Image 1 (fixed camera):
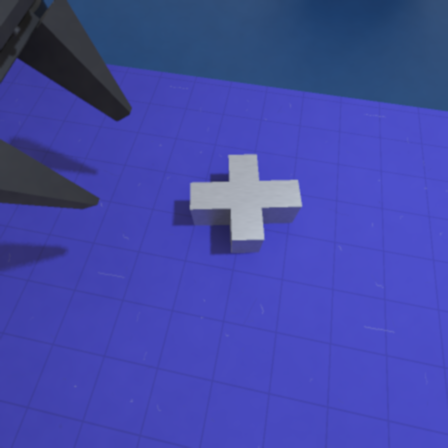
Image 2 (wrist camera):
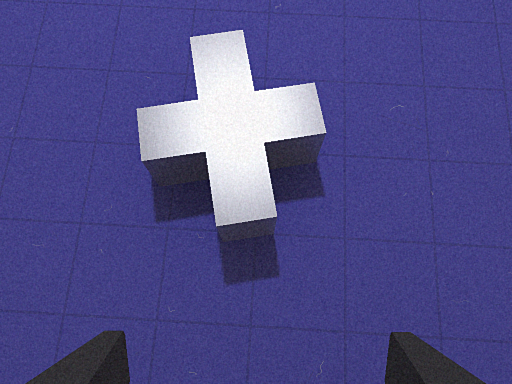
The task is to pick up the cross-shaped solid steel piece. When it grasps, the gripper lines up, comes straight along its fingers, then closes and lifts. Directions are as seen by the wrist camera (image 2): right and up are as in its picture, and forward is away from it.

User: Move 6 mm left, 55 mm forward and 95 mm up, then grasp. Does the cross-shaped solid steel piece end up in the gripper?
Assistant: No.

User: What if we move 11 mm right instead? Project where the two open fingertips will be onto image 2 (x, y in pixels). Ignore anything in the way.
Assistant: (171, 356) and (431, 358)

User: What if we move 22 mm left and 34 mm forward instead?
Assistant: (92, 314) and (287, 315)

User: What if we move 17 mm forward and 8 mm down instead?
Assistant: (146, 359) and (368, 360)

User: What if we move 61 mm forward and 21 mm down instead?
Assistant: (175, 348) and (338, 349)

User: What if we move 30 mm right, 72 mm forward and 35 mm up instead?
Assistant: (253, 204) and (405, 205)

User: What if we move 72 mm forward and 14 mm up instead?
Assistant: (180, 255) and (333, 255)

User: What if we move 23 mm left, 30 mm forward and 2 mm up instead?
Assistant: (82, 314) and (283, 315)
